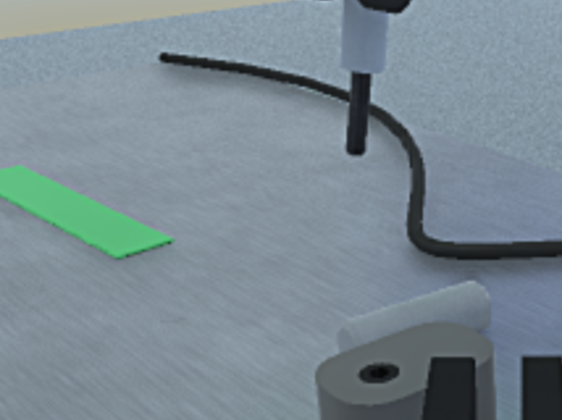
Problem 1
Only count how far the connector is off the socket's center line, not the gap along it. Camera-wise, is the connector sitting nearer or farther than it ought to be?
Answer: nearer

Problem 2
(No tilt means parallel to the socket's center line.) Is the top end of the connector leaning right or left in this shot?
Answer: Right.

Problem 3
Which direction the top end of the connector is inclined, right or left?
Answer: It is inclined to the right.

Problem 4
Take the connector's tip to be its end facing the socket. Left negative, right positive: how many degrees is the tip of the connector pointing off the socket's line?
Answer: -9°
